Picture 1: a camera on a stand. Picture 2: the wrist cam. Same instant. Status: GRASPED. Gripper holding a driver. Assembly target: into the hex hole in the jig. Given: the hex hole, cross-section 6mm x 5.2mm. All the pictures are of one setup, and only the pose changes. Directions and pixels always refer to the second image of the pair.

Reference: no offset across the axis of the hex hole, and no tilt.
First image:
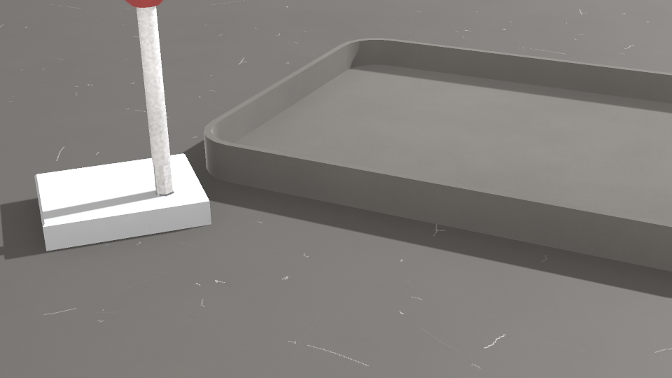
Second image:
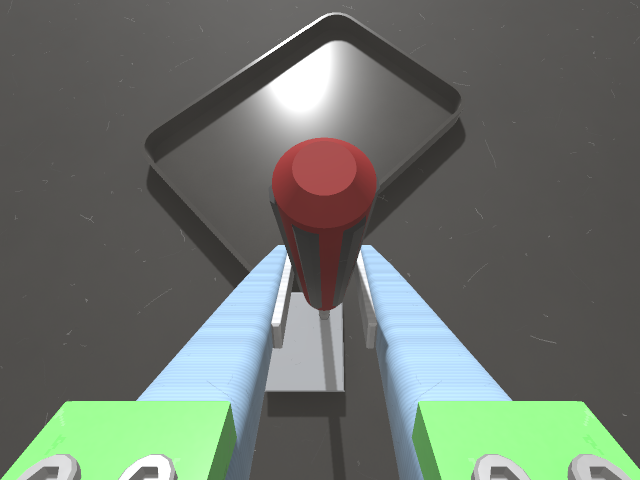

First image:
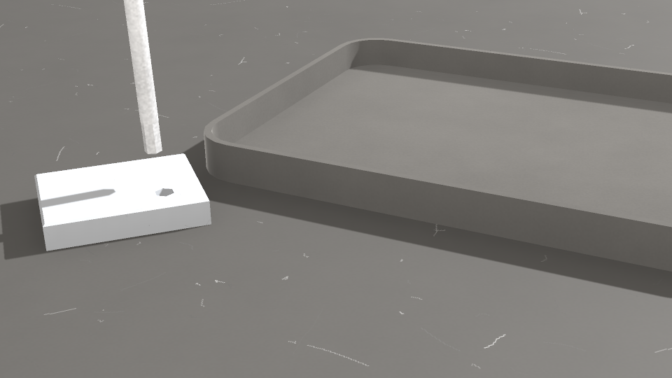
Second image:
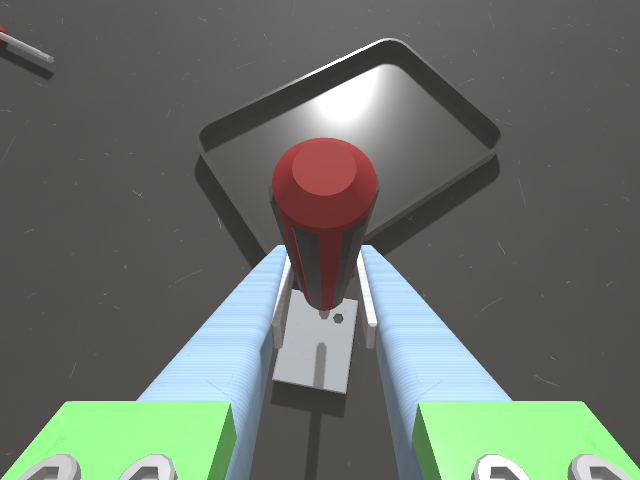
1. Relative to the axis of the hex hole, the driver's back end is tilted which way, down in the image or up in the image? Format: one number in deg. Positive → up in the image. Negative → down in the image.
-1

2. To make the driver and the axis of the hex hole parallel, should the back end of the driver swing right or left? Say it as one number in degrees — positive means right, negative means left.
1

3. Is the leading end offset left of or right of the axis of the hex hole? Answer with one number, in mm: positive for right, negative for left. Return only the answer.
-7.8

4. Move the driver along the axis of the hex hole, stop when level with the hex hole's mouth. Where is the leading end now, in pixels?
[324, 317]

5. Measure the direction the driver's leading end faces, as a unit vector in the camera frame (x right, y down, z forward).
[0.00, 0.36, 0.93]

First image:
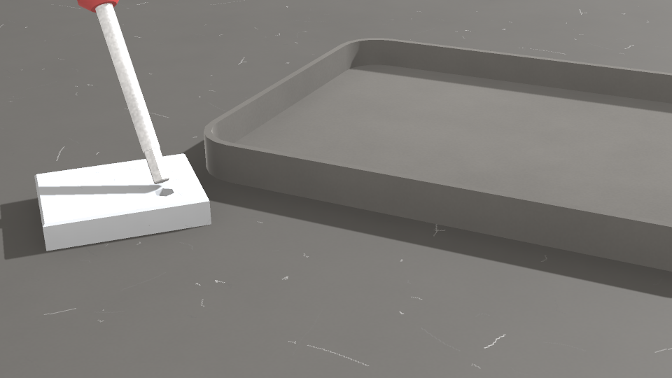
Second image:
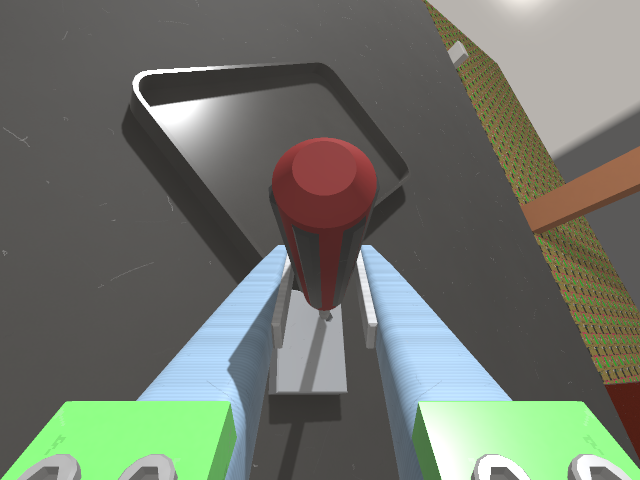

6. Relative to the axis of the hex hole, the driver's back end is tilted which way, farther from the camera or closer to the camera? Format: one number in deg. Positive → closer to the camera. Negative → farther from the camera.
34

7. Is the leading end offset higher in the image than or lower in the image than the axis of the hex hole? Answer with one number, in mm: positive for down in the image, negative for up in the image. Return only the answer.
-1.8

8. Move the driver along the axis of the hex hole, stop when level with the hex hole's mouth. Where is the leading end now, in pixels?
[322, 315]

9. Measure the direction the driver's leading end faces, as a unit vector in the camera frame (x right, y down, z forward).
[0.00, 0.36, 0.93]

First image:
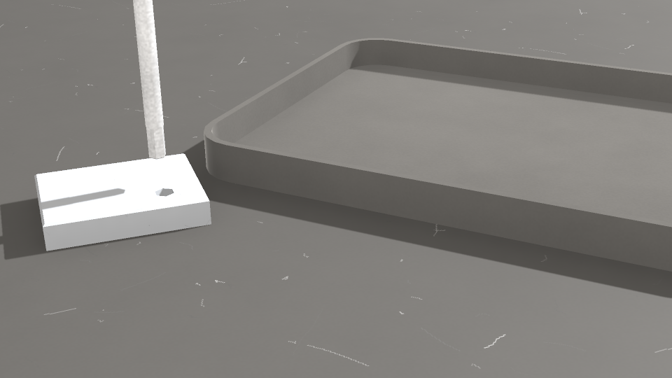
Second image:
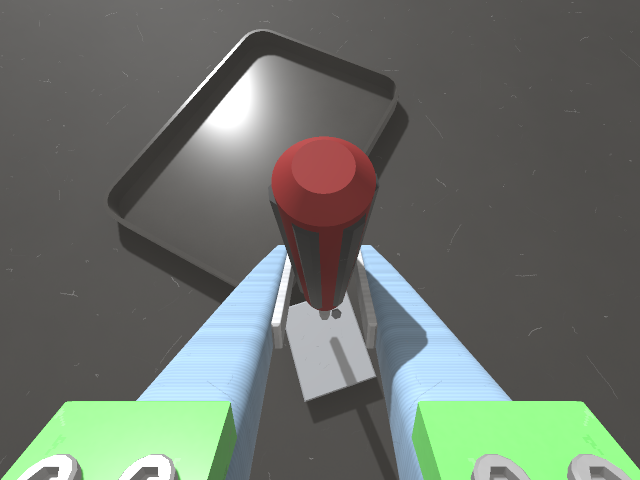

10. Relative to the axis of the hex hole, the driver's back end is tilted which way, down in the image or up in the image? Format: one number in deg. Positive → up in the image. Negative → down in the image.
0

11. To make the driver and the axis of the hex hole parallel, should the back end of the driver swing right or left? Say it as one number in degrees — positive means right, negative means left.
0

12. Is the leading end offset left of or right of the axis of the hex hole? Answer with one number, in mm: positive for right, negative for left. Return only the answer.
-6.4

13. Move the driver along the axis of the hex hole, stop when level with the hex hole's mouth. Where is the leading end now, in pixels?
[324, 317]

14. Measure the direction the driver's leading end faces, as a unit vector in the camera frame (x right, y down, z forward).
[0.00, 0.37, 0.93]

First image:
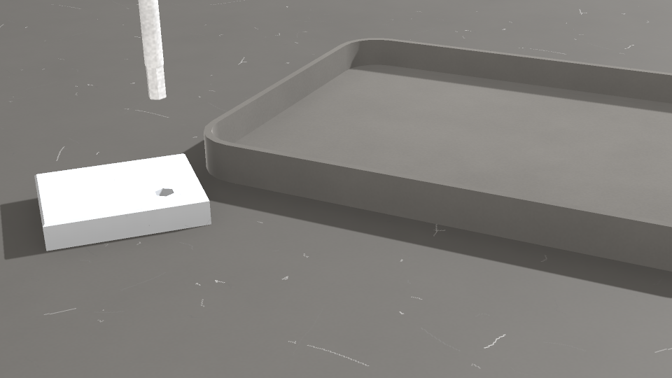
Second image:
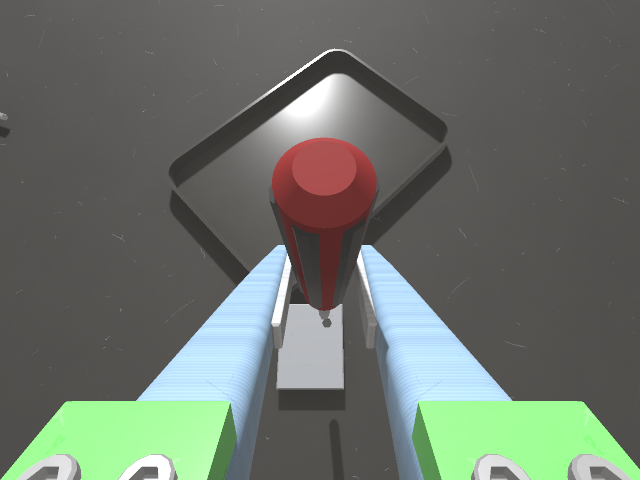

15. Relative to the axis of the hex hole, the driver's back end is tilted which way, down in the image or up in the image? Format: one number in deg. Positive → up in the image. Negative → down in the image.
0

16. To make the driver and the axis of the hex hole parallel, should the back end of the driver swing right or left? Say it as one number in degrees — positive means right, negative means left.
0

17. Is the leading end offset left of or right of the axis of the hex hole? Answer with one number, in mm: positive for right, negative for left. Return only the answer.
-1.6

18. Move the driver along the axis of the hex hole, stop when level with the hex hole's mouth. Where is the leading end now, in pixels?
[324, 321]

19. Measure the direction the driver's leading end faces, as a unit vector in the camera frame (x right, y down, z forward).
[0.00, 0.36, 0.93]

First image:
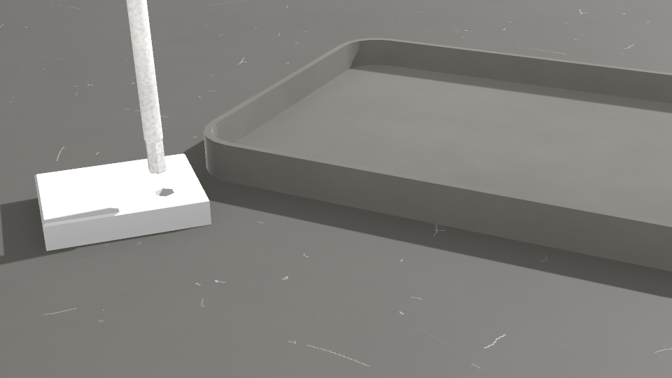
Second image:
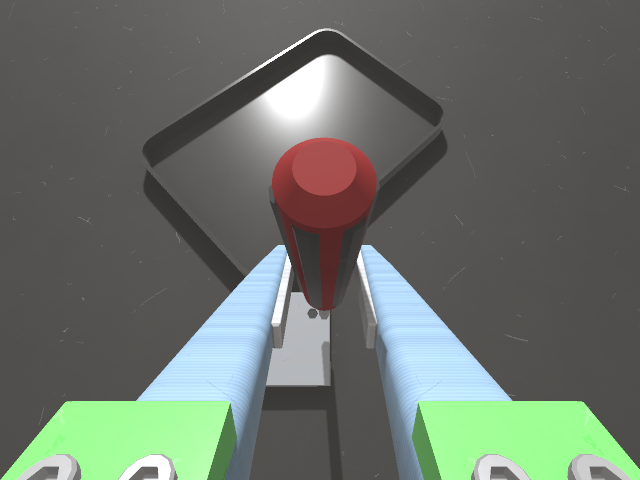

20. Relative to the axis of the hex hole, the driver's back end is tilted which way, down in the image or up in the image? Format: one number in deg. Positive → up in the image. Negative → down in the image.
-1

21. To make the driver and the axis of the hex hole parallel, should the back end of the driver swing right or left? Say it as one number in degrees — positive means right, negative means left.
2

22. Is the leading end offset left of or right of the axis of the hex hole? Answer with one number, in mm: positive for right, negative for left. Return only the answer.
6.1

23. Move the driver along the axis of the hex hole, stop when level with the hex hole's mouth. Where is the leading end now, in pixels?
[323, 317]

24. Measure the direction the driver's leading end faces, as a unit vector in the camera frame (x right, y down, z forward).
[0.00, 0.36, 0.93]
